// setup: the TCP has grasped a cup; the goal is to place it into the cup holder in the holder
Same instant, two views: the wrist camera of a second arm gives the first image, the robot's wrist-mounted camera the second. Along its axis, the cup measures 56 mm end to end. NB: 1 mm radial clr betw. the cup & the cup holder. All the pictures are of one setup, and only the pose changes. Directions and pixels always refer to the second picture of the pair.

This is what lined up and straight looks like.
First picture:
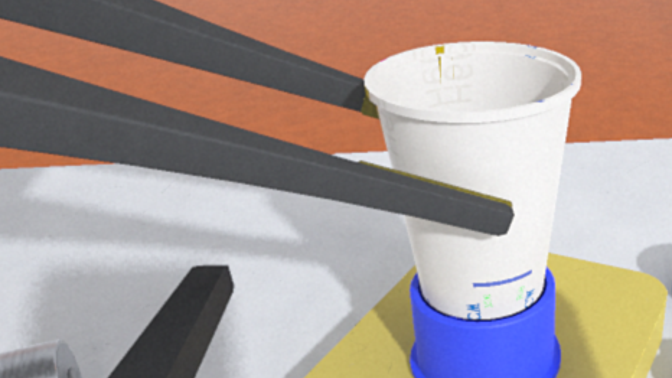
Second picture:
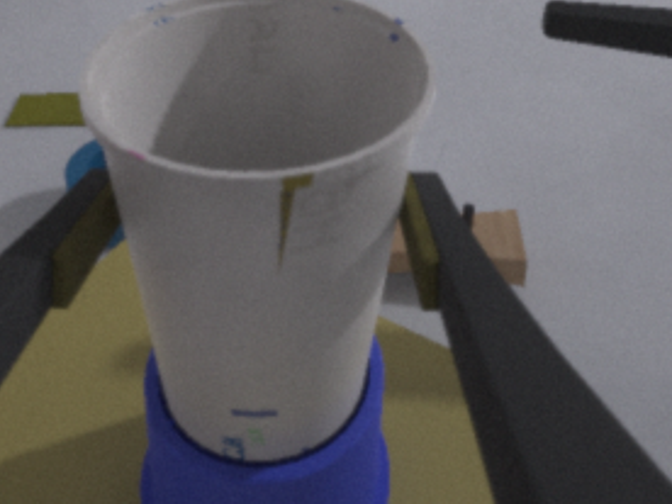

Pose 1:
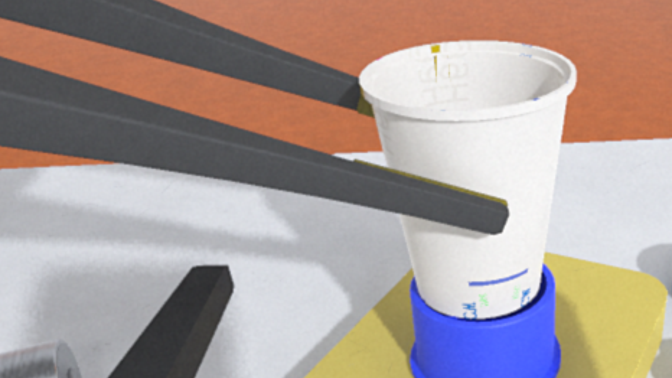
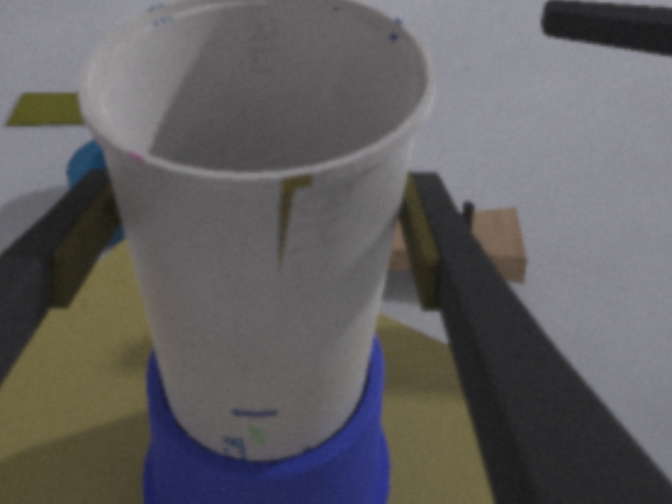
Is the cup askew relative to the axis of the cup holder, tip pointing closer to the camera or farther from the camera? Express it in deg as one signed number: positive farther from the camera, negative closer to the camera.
0
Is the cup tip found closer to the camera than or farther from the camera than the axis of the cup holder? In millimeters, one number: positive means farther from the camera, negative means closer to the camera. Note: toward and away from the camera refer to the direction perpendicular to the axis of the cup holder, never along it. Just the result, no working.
-1.0
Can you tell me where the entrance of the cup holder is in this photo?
x=266, y=361

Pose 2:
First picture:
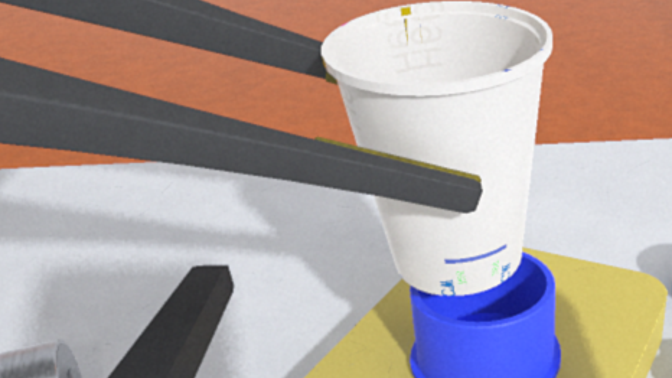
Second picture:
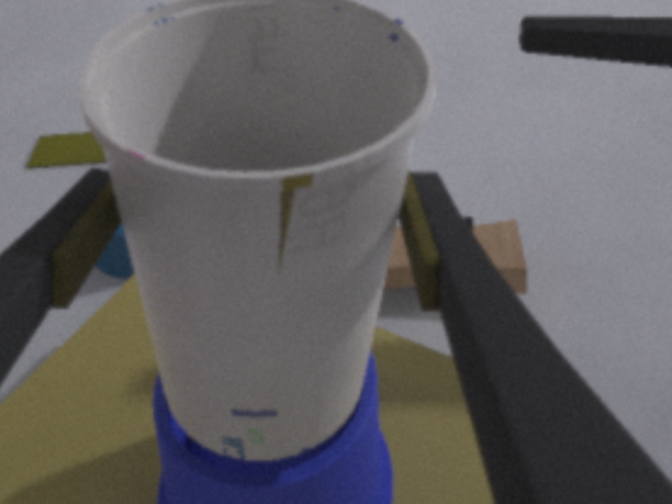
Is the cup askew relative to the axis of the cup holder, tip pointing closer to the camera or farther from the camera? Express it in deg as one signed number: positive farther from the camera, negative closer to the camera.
2
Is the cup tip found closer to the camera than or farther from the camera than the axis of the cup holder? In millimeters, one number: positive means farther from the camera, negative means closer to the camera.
-5.9
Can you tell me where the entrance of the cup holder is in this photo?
x=265, y=379
